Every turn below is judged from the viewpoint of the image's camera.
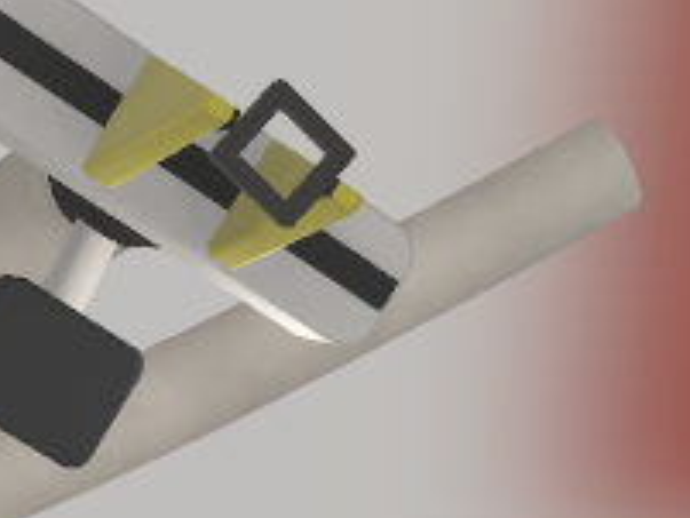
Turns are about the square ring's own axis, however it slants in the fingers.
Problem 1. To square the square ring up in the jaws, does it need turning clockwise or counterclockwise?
Counterclockwise
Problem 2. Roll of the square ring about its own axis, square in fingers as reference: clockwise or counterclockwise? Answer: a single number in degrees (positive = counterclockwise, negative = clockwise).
-9.9
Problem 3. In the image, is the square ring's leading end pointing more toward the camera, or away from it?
Toward
